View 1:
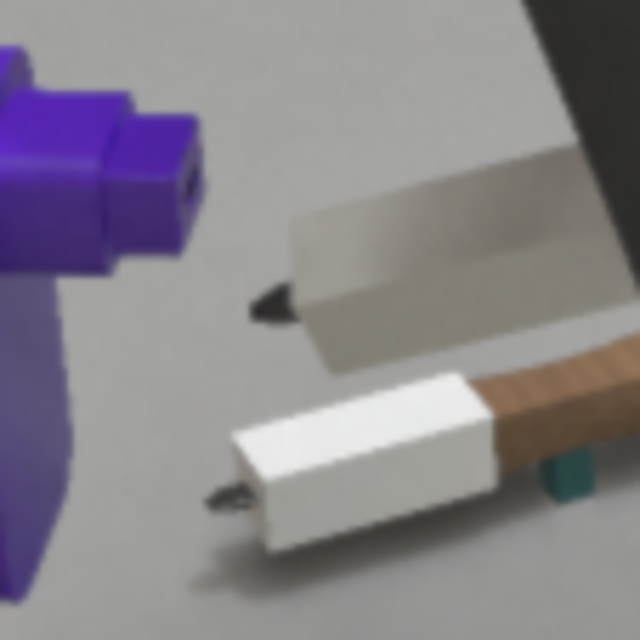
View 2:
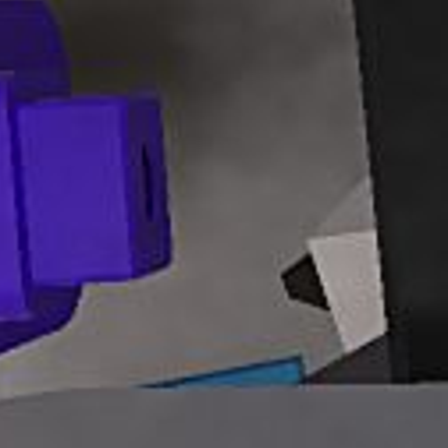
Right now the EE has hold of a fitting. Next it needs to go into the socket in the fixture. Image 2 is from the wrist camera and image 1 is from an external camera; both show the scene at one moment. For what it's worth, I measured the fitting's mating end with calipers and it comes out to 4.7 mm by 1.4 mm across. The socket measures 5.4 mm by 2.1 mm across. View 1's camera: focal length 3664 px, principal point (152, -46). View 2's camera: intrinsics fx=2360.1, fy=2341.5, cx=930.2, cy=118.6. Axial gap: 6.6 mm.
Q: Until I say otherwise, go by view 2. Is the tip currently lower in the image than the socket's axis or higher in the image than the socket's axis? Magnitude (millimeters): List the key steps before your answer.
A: Tip at (286, 285), socket at (150, 183)
Gap along the axis ≈ 6.6 mm
Pushed straight in, it lands at (192, 291)
Its miss has a component of 111.0 px down in the image
Scale that way ≈ 14.36 px/mm
Offset = 111.0 / 14.36 = 7.7 mm
So: 7.7 mm lower

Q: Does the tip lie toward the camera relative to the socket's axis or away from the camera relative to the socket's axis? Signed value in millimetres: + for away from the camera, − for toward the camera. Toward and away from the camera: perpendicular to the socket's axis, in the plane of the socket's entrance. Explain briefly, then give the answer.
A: View 2: tip at (286, 285), socket at (150, 183)
View 1: tip at (251, 312), socket at (191, 186)
Let g be the gap along the axis, d the offset away from view 2's camera, and s the offset downward in view 2
s ≈ 7.7 mm
In view 2 it looks 8.7 mm out along the axis: 0.96 g + 0.27 d - 0.01 s = 8.7
In view 1 it looks 11.4 mm across the axis (down is positive): 0.9 d + 0.44 s = 11.4
Solving: g = 6.6 mm, d = 8.9 mm
So: 8.9

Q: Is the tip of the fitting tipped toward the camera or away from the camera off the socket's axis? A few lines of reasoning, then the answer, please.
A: If it were straight, the fitting would be seen about 77° from end-on
It's seen about 61° from end-on
Its back end leans 77 - 61 = 16° toward the camera, so its tip points away from the camera
So: Away

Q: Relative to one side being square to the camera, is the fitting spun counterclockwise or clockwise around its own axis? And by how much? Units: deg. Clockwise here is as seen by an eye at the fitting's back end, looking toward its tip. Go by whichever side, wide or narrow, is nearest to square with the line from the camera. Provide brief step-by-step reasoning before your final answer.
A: Across its tip, its midline runs from (282, 273) to (291, 297)
Square to the camera, that would run from (284, 271) to (288, 299)
So it's rolled about 23° counterclockwise
So: 23° counterclockwise

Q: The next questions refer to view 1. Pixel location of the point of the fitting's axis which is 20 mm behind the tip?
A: (457, 260)

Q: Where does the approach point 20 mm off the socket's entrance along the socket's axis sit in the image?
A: (403, 193)

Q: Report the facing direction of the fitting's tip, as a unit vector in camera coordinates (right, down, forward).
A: [-0.93, 0.26, 0.25]

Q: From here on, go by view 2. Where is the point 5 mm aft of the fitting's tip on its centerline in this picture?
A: (350, 276)

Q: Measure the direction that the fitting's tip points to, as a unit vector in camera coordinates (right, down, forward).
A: [-0.96, 0.14, 0.23]

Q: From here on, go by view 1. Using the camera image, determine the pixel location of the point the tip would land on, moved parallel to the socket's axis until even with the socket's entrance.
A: (181, 309)

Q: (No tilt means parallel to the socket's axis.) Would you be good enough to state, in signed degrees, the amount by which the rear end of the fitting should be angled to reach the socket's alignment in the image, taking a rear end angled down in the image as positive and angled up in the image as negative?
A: +16°

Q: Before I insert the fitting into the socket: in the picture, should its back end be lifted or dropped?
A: Dropped
